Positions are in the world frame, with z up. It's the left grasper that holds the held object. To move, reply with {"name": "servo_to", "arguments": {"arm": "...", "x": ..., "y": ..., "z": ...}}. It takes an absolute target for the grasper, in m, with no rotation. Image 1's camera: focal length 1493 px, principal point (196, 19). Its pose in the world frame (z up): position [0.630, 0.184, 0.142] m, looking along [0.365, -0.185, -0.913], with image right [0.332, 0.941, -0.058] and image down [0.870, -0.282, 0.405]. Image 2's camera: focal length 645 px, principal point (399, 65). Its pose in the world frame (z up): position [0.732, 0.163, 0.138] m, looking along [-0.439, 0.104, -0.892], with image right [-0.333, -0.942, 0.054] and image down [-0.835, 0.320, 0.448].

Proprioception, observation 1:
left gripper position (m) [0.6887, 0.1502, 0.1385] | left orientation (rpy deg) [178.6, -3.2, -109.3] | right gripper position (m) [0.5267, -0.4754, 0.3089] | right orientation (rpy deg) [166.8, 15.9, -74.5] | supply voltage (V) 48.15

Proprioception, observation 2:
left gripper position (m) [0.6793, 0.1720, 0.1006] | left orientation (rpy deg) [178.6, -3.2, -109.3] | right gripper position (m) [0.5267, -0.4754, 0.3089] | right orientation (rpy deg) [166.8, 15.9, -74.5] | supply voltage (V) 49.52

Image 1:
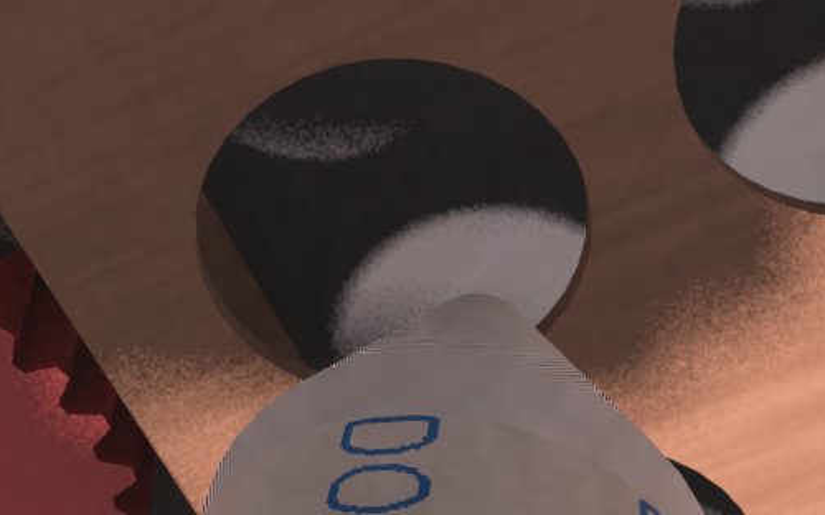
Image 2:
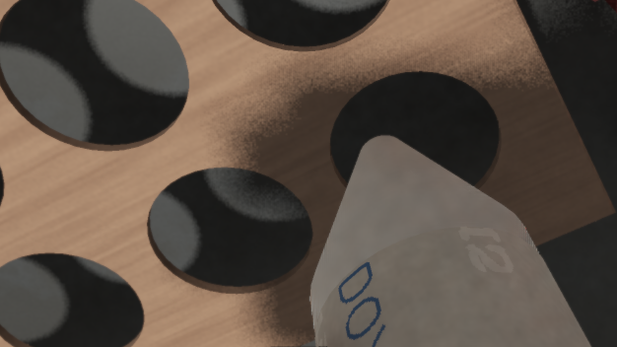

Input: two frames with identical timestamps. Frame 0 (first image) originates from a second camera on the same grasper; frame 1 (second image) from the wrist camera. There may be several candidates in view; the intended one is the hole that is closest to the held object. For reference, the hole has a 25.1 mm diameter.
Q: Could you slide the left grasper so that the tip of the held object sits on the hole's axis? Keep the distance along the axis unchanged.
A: {"name": "servo_to", "arguments": {"arm": "left", "x": 0.6745, "y": 0.1683, "z": 0.1006}}
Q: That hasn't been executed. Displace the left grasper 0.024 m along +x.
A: {"name": "servo_to", "arguments": {"arm": "left", "x": 0.7033, "y": 0.1720, "z": 0.1006}}
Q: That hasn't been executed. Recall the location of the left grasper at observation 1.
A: [0.6887, 0.1502, 0.1385]
